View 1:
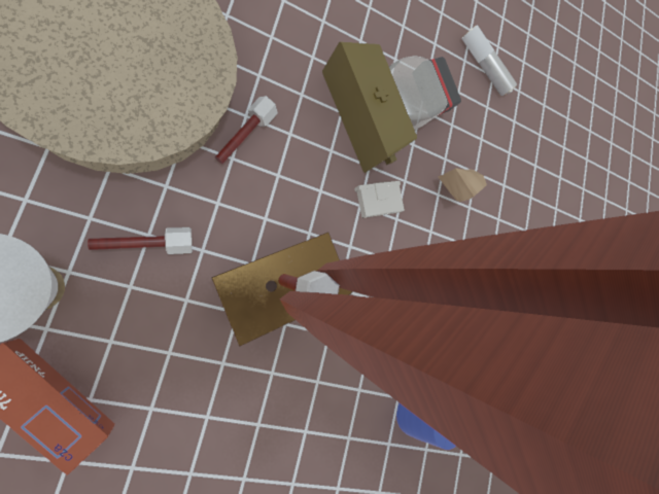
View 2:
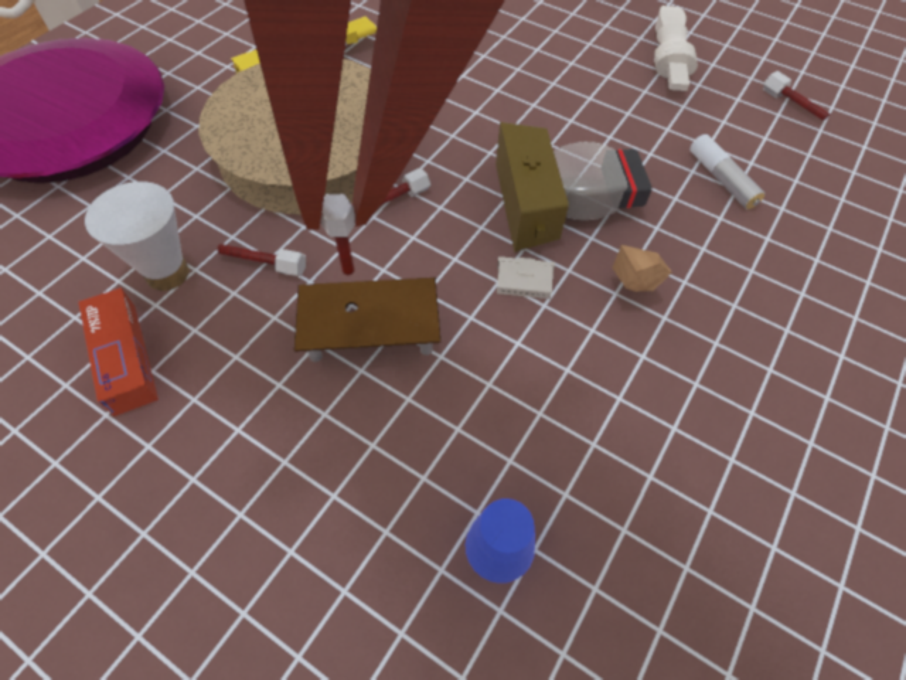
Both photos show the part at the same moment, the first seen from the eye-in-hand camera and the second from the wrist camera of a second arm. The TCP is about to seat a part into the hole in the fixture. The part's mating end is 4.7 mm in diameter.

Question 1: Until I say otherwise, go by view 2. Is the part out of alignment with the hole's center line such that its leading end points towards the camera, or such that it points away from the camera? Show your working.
If it were straight, the part would be seen about 39° from end-on
It's seen about 32° from end-on
Its rear end leans 39 - 32 = 7° towards the camera, so its leading end points away from the camera
Final answer: Away

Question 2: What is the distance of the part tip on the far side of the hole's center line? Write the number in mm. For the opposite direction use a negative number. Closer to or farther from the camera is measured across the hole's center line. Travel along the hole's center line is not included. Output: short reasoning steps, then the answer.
Leading end at (348, 269), hole at (351, 307)
Gap along the axis ≈ 20.9 mm
Pushed straight in, it lands at (355, 303)
Its miss has a component of 3.0 px away from the camera
Scale that way ≈ 2.08 px/mm
Offset = 3.0 / 2.08 = 1.4 mm
Final answer: 1.4
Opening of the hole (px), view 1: (271, 286)
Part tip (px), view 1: (284, 280)
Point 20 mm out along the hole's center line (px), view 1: (281, 285)
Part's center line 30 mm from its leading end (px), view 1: (313, 289)
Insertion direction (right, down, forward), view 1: [-0.35, 0.10, 0.93]
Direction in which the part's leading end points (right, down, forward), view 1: [-0.40, -0.01, 0.91]
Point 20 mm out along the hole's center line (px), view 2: (344, 275)
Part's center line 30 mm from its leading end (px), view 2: (337, 220)
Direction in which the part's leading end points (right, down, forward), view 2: [-0.05, 0.41, 0.91]
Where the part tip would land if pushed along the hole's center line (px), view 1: (273, 281)

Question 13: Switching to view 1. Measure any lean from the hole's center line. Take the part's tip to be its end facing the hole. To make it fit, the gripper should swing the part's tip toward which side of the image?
Right
